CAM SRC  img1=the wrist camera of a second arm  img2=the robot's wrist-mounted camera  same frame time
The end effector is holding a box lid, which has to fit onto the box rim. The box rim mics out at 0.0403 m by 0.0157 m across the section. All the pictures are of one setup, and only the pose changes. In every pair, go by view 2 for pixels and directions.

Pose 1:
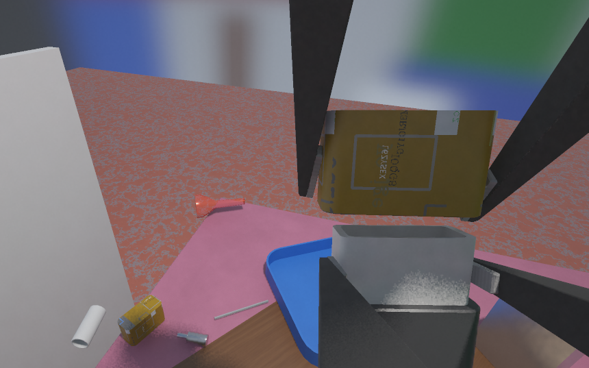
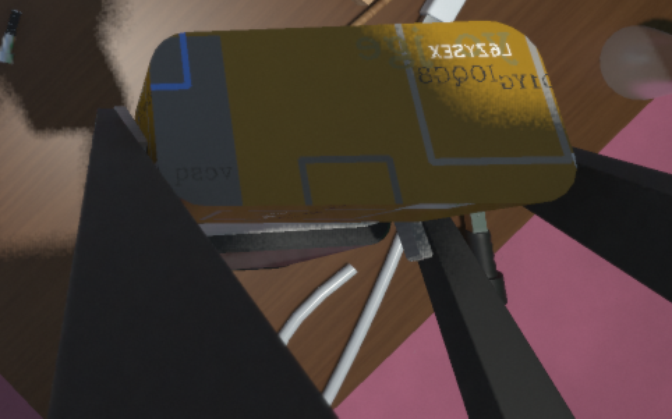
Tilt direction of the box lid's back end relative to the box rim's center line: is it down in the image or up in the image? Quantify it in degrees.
3° down
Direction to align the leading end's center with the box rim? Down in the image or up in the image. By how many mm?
1 mm down

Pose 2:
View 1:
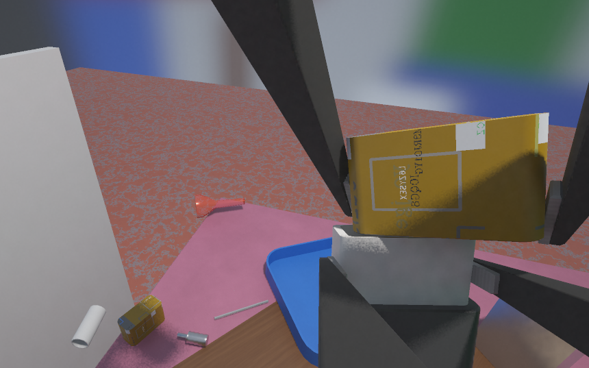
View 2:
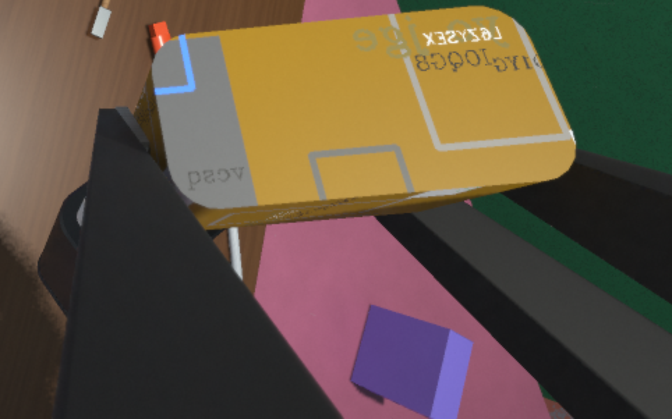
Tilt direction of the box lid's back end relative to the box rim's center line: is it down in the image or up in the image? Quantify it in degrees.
5° down
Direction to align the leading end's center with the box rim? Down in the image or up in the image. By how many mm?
0 mm
